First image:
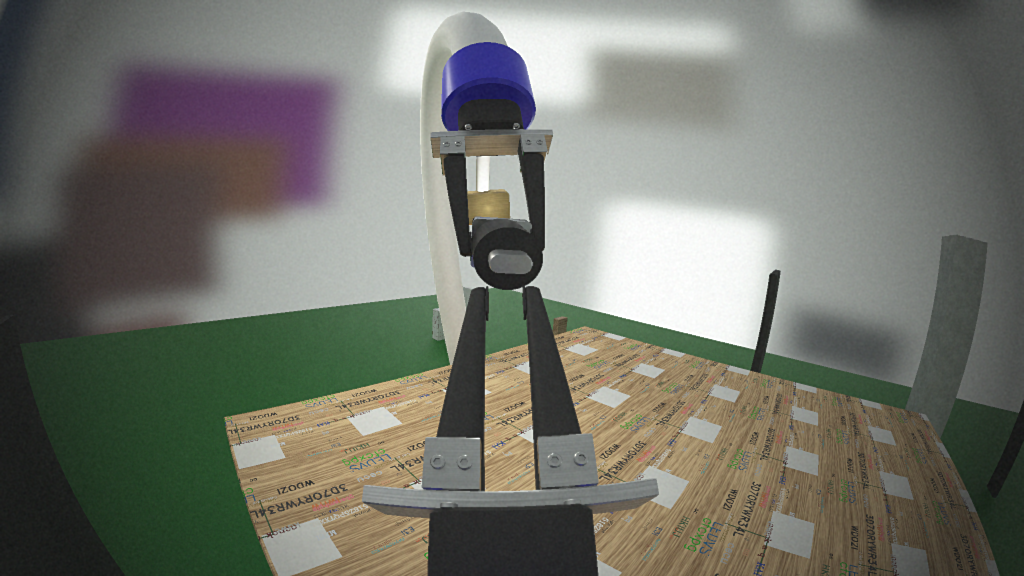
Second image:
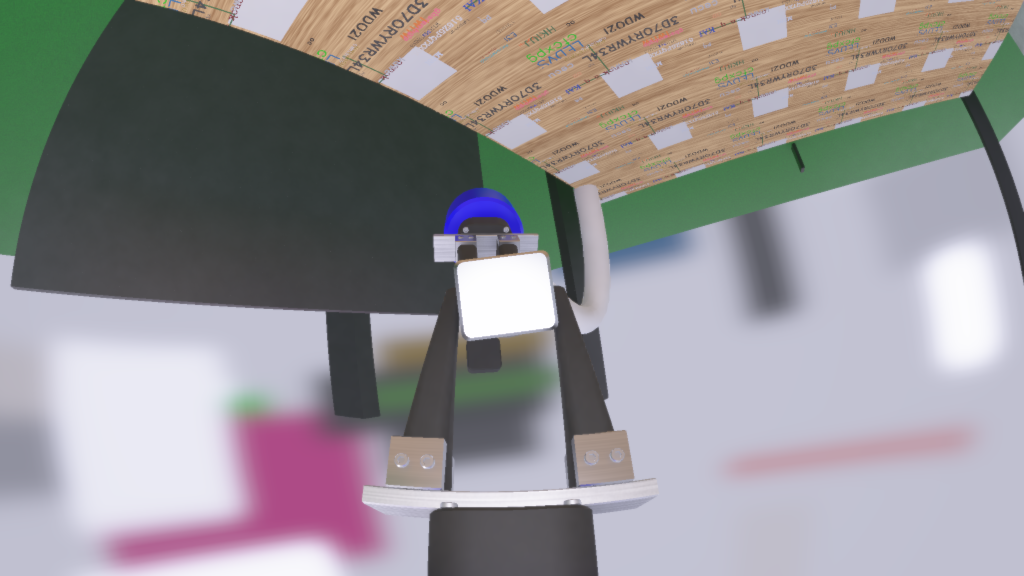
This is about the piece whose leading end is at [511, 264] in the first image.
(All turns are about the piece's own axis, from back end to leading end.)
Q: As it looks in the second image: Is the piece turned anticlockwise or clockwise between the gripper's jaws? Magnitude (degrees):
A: 6° anticlockwise
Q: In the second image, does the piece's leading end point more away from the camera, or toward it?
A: away
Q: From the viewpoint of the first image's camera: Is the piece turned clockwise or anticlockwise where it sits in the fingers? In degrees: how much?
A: 6° clockwise
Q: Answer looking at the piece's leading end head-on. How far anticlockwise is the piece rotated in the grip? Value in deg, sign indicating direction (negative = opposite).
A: -6
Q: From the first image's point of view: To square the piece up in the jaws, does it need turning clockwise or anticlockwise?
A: anticlockwise
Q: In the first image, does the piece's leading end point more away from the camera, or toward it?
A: toward
